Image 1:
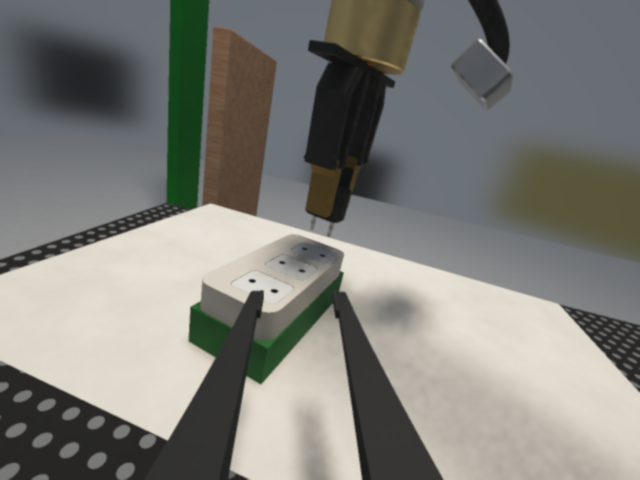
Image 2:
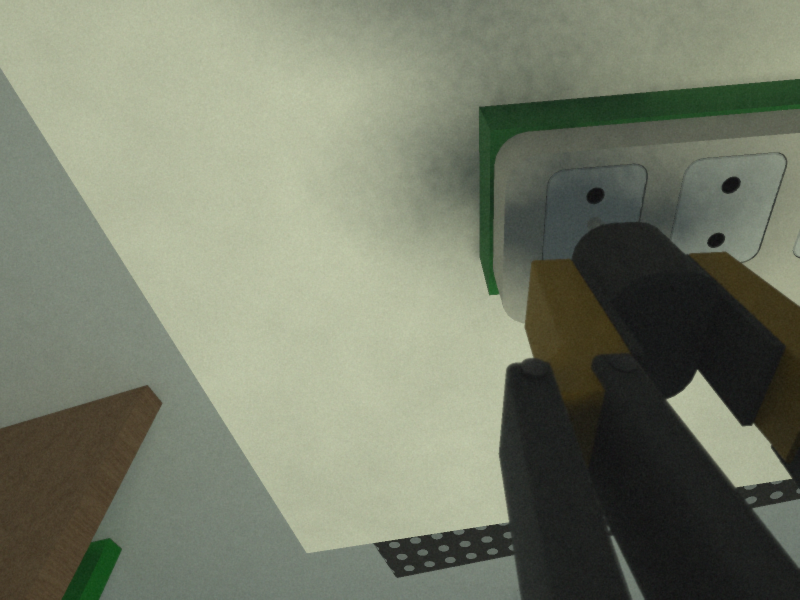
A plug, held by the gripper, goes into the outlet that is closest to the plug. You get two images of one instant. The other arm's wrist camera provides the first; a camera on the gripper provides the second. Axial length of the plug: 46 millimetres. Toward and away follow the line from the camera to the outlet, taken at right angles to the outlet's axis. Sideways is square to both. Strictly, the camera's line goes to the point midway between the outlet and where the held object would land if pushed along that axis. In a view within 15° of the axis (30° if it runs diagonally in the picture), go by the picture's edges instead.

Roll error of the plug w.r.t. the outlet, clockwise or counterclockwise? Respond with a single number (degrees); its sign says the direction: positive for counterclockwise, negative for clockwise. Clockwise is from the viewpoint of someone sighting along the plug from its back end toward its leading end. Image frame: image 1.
-3
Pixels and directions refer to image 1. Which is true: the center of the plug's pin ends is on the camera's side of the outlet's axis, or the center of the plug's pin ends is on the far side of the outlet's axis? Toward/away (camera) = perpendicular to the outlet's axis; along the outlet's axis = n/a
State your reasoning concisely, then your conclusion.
Image 1: leading end at (320, 232), outlet at (313, 252)
Image 2: leading end at (588, 253), outlet at (592, 223)
Let g be the gap along the axis, d the offset away from image 1's camera, and s the offset to the right in image 1
s ≈ 2.1 mm
In image 1 it looks 19.2 mm out along the axis: 0.92 g + 0.4 d = 19.2
In image 2 it looks -5.2 mm across the axis (right is positive): -0.97 d + 0.23 s = -5.2
Solving: g = 18.3 mm, d = 5.9 mm
So: far side
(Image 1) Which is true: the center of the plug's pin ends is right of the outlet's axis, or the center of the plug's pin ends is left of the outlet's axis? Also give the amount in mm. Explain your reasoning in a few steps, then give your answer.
Leading end at (320, 232), outlet at (313, 252)
Gap along the axis ≈ 18.4 mm
Pushed straight in, it lands at (316, 250)
Its miss has a component of 2.3 px right
Scale that way ≈ 1.06 px/mm
Offset = 2.3 / 1.06 = 2.2 mm
So: 2.2 mm right
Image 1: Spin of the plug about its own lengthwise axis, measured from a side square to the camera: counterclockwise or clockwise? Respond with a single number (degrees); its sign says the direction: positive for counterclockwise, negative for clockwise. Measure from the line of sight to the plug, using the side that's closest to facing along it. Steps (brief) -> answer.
Across its leading end, its midline runs from (309, 228) to (331, 237)
Square to the camera, that would run from (308, 229) to (332, 235)
So it's rolled about 23° clockwise
So: -23
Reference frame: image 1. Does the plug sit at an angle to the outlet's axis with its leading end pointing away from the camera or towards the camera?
away
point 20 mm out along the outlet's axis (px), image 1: (317, 232)
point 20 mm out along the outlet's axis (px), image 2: (612, 253)
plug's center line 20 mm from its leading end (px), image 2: (614, 287)
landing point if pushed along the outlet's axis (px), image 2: (572, 225)
